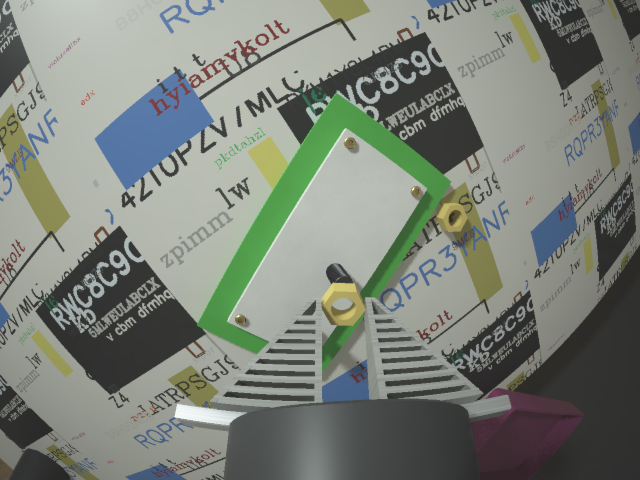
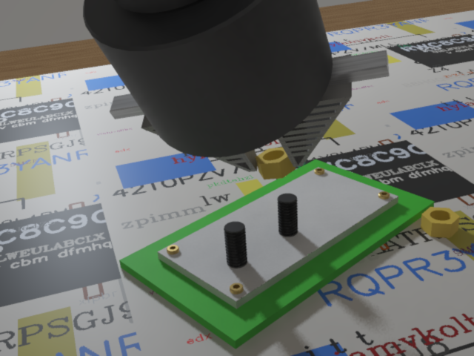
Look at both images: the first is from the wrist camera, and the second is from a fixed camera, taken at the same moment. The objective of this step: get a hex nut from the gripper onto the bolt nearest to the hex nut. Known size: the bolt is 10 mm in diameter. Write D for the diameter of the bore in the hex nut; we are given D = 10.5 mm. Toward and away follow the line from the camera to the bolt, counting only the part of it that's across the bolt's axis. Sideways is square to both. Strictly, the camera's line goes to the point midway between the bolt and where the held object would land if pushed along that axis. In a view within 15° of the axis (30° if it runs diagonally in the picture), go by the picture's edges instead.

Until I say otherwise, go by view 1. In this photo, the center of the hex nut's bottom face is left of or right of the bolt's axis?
Left

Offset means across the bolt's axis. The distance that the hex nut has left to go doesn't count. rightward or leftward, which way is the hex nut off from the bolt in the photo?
leftward

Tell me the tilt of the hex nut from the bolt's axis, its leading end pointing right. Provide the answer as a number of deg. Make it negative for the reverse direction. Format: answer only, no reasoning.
10

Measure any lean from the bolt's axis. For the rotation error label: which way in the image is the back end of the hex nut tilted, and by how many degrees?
Left, 10°
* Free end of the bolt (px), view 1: (343, 285)
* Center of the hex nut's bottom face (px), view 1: (342, 299)
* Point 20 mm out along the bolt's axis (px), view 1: (355, 303)
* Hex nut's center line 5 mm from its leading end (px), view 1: (343, 305)
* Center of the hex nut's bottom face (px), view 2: (277, 171)
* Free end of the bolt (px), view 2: (287, 197)
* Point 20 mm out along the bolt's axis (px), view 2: (286, 160)
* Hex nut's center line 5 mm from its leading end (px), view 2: (275, 161)
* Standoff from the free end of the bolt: 14.3 mm
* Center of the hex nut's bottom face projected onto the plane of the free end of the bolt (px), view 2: (278, 197)
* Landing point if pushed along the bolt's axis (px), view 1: (334, 286)

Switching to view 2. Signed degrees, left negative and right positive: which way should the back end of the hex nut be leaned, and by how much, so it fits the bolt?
+11°

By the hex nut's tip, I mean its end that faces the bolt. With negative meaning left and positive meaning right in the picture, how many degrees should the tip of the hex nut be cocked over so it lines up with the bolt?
-11°
